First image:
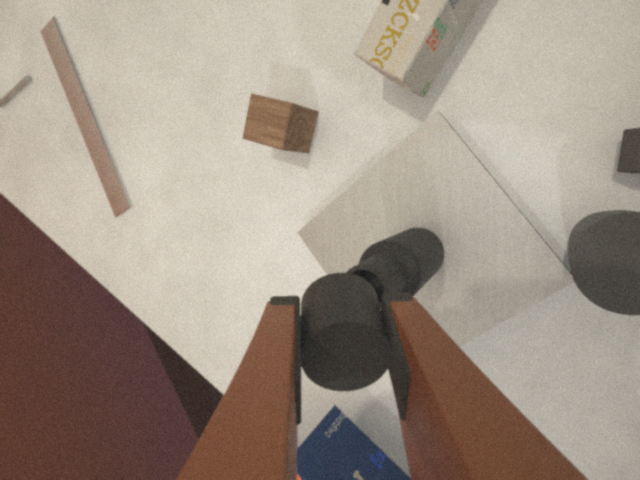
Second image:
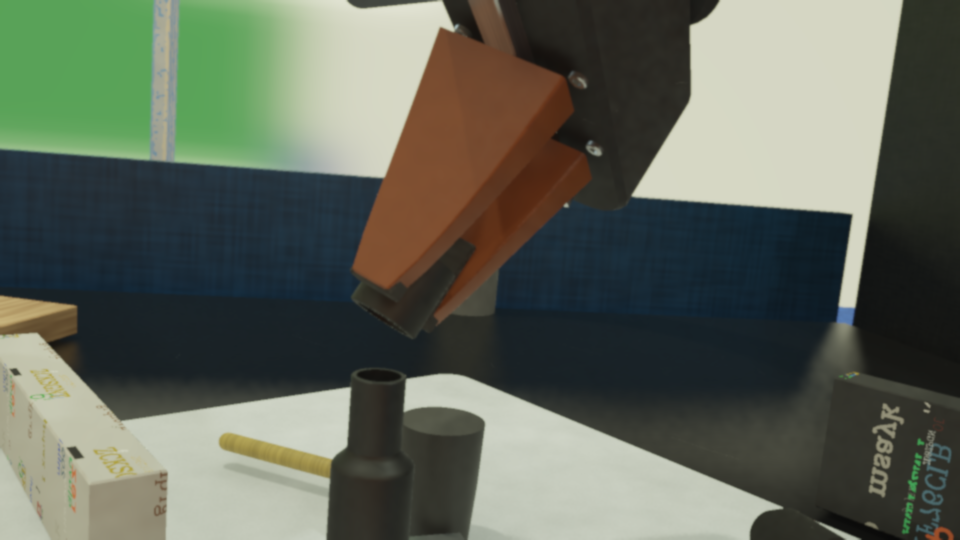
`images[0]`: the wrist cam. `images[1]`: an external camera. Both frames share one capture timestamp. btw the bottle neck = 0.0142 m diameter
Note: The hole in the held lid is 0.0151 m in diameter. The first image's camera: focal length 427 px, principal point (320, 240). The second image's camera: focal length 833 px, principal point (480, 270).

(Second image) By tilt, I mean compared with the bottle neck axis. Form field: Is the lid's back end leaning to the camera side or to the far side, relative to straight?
The back end leans 17° to the far side.

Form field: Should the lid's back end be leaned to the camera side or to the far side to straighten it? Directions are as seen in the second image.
The back end should be leaned 17° to the camera side.

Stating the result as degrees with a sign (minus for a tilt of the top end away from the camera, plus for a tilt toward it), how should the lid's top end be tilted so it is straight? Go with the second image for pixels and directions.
+17°

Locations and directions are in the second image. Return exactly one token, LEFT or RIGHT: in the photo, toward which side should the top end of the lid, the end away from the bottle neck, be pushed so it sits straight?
LEFT

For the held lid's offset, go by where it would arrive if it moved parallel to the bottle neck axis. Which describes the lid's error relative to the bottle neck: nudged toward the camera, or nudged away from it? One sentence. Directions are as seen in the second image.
It's nudged toward the camera.

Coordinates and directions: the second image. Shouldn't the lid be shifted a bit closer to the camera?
No

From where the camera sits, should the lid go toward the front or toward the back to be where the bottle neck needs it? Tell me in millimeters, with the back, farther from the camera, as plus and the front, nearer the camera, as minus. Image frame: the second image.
+1 mm
